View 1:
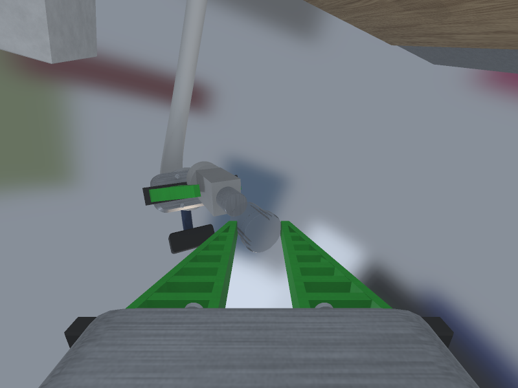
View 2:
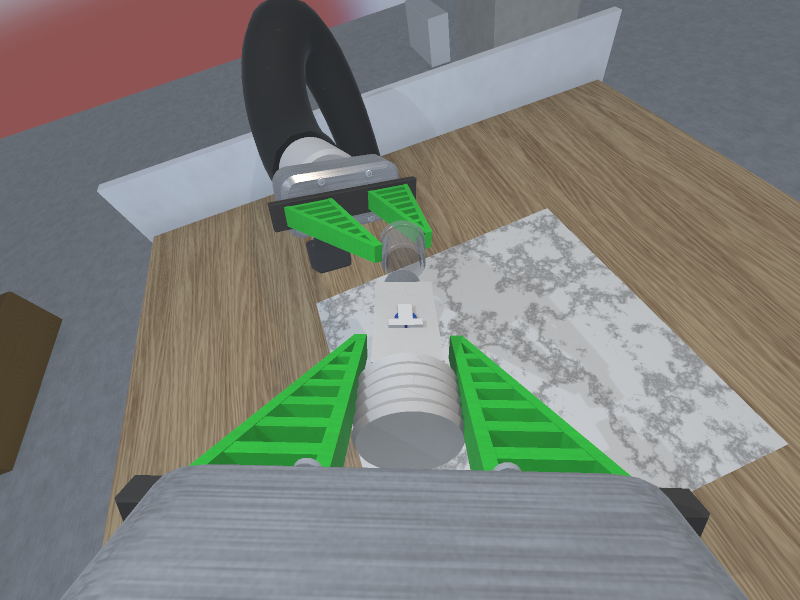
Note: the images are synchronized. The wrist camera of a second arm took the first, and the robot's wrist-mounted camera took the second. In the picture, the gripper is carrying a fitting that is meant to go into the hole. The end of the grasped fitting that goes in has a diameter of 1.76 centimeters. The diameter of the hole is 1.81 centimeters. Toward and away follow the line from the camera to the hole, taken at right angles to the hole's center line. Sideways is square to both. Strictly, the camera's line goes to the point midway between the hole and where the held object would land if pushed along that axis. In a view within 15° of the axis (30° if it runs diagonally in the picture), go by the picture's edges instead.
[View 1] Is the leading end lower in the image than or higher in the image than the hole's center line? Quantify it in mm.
2.4 mm higher

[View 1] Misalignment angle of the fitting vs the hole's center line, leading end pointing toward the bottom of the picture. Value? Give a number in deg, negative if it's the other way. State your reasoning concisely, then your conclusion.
Leading end at (236, 205)
50 mm back along its center line: (213, 186)
If it were straight, that would be at (213, 186)
The difference has a component of 0.0 px toward the top of the picture
At about 1.14 px/mm, that's 0.0 / 1.14 = 0.0 mm
Its back end leans asin(0.0 / 50) = 0° that way
Final answer: 0

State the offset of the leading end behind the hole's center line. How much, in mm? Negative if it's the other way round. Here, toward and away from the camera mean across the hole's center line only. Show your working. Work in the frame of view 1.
View 1: leading end at (236, 205), hole at (245, 217)
View 2: leading end at (402, 284), hole at (403, 263)
Let g be the gap along the axis, d the offset away from view 1's camera, and s the offset downward in view 1
s ≈ -2.4 mm
In view 1 it looks 10.3 mm out along the axis: 0.57 g - 0.82 d - 0.01 s = 10.3
In view 2 it looks -1.4 mm across the axis (right is positive): 0.72 d - 0.69 s = -1.4
Solving: g = 11.9 mm, d = -4.2 mm
Final answer: -4.2
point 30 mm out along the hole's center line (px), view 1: (228, 202)
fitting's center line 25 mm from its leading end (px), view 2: (403, 317)
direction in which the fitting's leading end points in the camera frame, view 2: [-0.02, -0.60, 0.80]
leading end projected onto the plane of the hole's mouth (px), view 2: (401, 271)
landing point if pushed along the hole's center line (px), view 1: (243, 211)
